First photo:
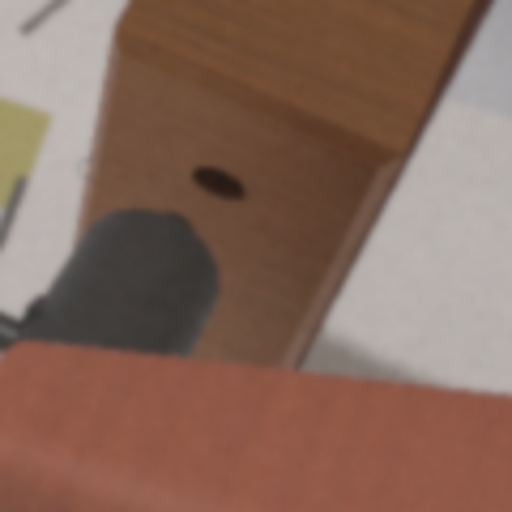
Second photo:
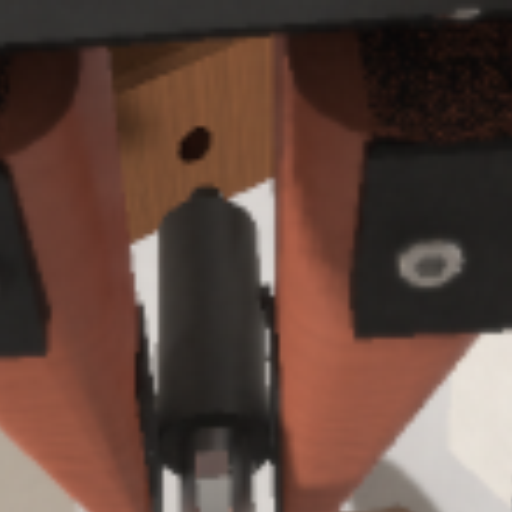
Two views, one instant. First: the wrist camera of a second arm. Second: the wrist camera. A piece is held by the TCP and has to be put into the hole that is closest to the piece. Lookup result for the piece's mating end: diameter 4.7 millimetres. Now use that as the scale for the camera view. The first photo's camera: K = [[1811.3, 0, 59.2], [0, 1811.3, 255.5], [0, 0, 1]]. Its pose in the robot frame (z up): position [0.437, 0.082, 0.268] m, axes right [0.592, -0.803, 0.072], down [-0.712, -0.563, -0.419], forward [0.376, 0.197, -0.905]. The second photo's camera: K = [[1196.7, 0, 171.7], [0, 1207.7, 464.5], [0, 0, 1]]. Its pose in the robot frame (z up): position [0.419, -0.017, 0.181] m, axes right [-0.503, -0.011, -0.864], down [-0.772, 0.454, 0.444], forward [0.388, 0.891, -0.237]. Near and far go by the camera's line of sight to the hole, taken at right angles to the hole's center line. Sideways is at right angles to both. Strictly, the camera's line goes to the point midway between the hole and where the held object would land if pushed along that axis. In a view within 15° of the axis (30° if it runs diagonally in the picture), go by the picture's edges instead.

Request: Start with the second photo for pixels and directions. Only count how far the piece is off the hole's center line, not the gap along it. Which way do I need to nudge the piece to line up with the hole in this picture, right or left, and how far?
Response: Right, 4 mm
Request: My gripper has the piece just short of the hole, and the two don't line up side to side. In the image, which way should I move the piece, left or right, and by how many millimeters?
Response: Right, 4 mm
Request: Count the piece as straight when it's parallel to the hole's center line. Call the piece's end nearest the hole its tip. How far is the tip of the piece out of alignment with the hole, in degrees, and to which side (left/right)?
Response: 25 degrees, right
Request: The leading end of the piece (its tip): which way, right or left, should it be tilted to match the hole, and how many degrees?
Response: Left, 25°
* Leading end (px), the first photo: x=170, y=232
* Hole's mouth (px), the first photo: x=218, y=183
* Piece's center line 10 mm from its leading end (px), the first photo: x=137, y=291
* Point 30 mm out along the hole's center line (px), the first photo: x=80, y=465
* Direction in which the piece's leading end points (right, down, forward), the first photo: [0.33, -0.50, 0.80]
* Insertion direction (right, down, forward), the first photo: [0.43, -0.81, 0.41]
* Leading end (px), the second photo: x=206, y=198
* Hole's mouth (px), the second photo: x=195, y=145
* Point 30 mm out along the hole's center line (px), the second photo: x=321, y=277
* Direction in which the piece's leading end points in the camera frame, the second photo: [-0.01, -0.80, 0.60]
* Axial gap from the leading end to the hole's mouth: 8 mm
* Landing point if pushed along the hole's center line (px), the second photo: x=174, y=165
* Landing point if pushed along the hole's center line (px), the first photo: x=207, y=159
